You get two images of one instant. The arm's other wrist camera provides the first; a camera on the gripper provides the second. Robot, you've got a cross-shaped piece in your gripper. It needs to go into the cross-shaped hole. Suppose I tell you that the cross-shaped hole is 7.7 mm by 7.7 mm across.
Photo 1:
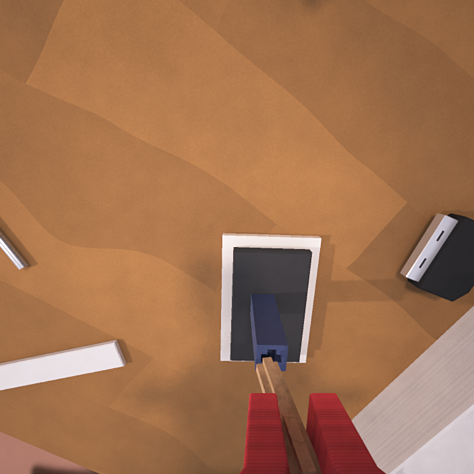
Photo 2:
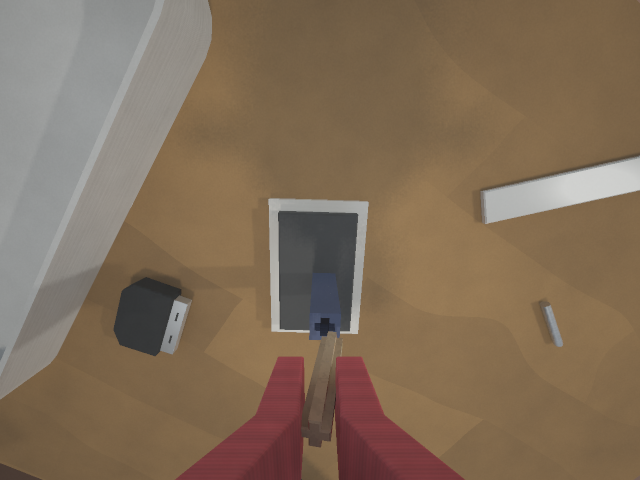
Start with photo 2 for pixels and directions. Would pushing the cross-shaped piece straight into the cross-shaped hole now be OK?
No. Swing the cross-shaped piece's rear end 9° right, pivoting on its tip. Move the cross-shaped piece 2.5 mm left and 1.8 mm towards the camera. Then push it straight in.
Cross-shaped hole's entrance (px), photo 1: (271, 358)
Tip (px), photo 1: (266, 365)
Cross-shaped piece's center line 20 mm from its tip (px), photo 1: (286, 421)
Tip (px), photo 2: (332, 340)
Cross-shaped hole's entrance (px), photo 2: (324, 327)
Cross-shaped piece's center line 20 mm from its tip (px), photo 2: (323, 384)
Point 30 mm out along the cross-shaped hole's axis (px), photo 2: (326, 395)
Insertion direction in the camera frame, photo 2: [0.00, -0.27, 0.96]
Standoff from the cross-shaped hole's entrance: 5.3 mm
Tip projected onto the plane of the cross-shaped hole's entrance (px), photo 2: (331, 331)
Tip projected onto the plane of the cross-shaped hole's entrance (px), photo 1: (264, 354)
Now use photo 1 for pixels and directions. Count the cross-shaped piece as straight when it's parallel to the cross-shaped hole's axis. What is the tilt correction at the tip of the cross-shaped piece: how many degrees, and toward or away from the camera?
3° away from the camera
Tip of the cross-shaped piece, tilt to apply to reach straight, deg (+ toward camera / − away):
-3°
